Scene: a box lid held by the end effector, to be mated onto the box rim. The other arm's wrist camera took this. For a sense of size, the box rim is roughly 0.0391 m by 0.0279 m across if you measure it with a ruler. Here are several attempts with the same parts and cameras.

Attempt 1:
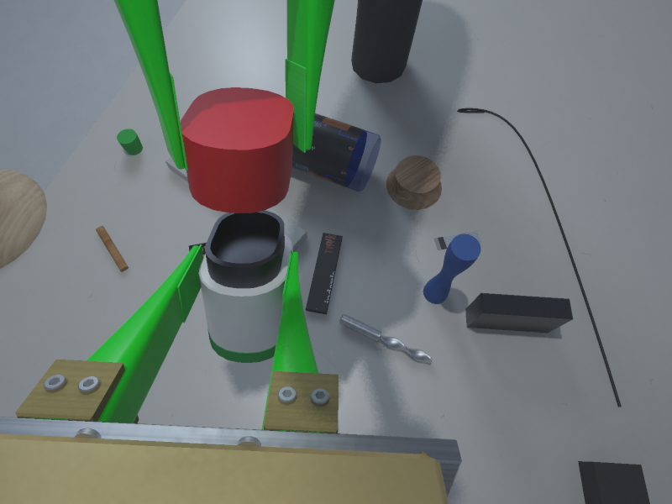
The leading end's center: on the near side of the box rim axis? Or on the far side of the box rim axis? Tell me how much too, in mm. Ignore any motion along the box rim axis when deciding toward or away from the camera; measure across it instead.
2 mm to the far side
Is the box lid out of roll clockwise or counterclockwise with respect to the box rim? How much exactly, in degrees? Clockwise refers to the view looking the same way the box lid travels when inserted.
0.4° counterclockwise
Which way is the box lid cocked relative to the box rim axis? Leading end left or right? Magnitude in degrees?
0.7° left
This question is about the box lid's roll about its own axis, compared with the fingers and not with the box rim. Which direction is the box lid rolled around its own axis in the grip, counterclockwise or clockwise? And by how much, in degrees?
28.5° clockwise

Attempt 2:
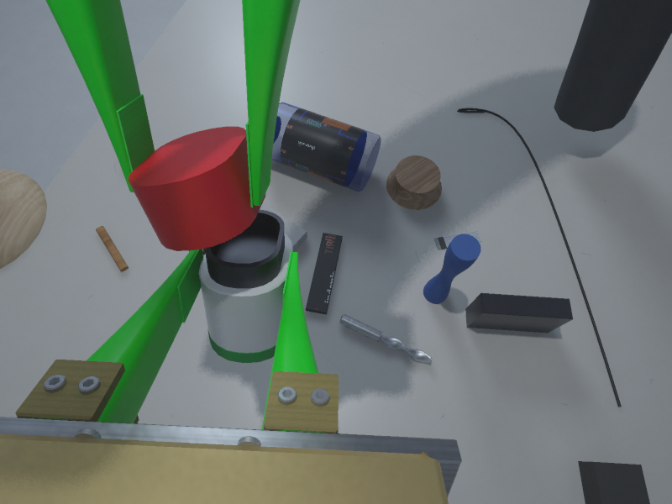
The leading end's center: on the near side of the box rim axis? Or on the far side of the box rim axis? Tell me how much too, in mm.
6 mm to the near side
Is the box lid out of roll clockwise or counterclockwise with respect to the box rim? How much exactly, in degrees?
4.2° clockwise
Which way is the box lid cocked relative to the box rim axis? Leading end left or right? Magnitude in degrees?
14.0° right
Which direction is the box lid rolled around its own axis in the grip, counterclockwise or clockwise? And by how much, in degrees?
0.1° clockwise

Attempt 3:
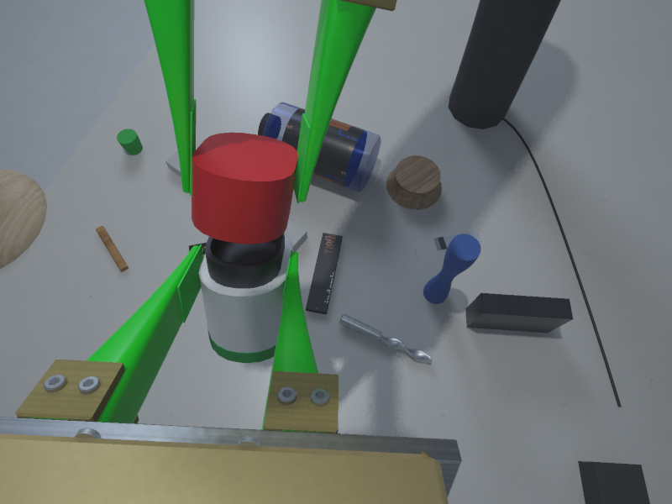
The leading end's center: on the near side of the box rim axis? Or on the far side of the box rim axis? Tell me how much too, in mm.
0 mm
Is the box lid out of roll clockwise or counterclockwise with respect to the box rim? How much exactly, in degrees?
0.0°
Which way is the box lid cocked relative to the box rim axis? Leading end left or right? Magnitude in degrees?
7.5° left
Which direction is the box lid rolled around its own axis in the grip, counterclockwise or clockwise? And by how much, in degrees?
11.6° clockwise

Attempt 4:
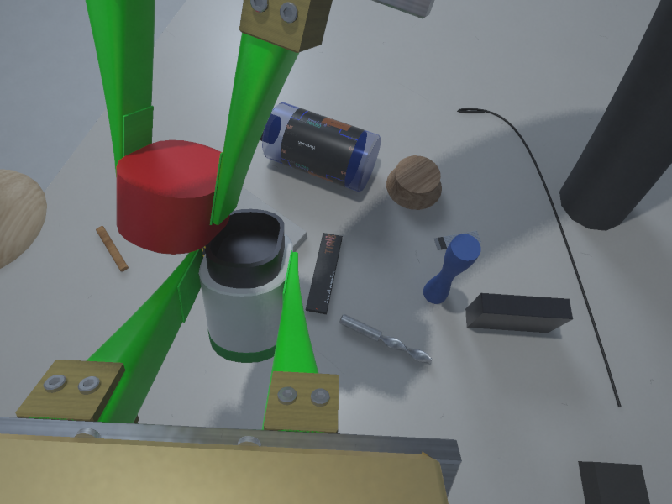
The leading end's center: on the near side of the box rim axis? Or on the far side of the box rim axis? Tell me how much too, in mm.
9 mm to the far side
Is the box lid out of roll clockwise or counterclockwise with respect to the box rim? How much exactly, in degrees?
13.6° clockwise
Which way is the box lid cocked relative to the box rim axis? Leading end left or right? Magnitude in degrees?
12.7° left
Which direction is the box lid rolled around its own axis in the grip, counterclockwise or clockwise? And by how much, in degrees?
0.0°

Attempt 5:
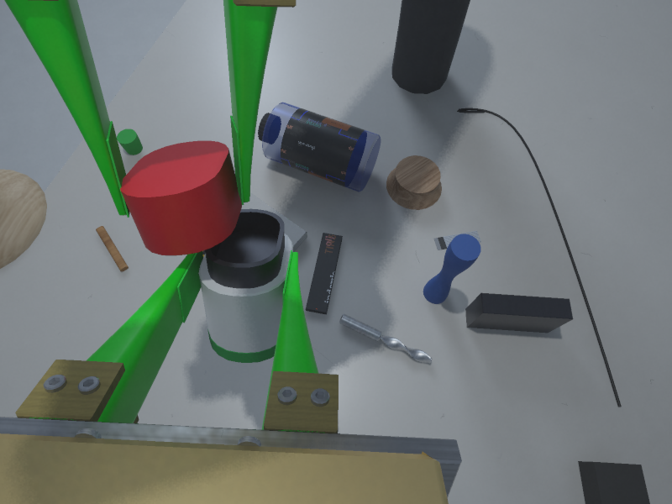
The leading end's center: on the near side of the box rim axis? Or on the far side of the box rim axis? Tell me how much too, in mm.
6 mm to the far side
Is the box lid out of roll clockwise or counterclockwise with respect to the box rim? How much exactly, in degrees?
1.5° counterclockwise
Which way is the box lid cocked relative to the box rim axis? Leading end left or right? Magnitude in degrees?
8.4° right
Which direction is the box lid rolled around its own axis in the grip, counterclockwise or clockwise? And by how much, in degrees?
18.0° clockwise

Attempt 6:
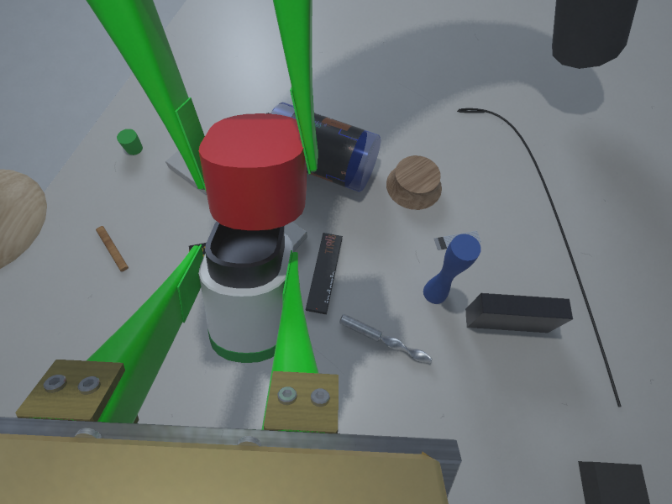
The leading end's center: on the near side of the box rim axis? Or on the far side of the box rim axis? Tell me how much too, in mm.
1 mm to the far side
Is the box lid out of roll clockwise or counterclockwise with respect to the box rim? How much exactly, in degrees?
1.4° counterclockwise
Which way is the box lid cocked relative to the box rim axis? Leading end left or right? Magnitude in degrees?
2.4° right
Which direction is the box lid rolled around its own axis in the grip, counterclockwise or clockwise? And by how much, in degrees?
0.5° clockwise

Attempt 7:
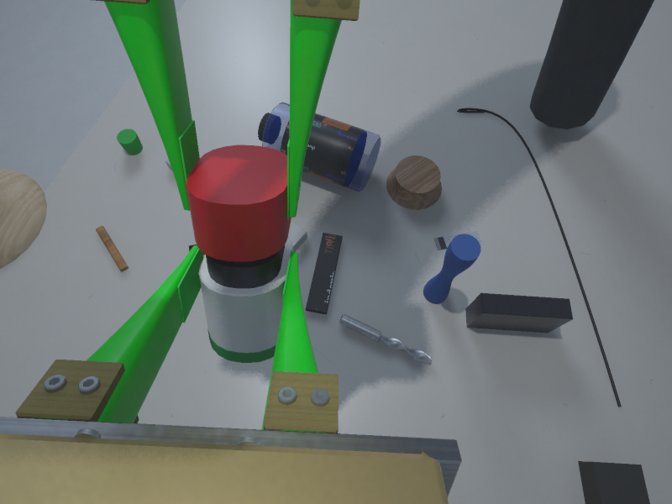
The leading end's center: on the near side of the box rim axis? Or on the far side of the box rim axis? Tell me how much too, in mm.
0 mm
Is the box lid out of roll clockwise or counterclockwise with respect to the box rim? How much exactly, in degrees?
0.0°
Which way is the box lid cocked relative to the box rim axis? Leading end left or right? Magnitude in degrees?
0.0°
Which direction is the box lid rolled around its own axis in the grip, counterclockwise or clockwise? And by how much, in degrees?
0.0°

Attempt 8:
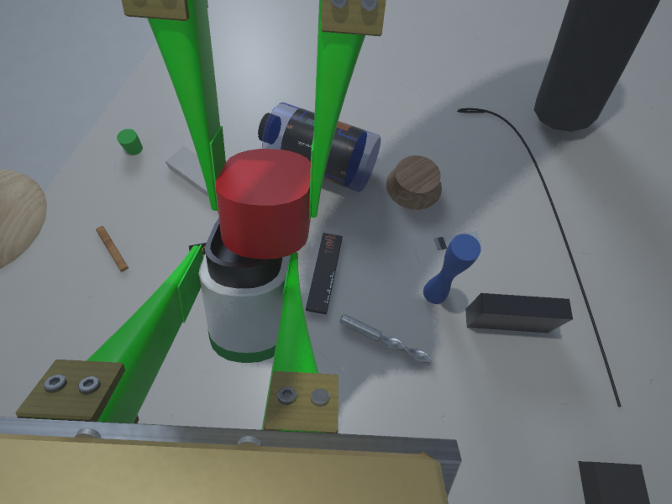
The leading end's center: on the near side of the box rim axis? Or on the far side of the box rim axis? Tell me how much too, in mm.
6 mm to the far side
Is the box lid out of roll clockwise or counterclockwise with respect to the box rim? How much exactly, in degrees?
0.6° clockwise
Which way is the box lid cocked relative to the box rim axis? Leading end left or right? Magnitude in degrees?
0.0°
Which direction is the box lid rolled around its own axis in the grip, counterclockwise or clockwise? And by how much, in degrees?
0.3° clockwise
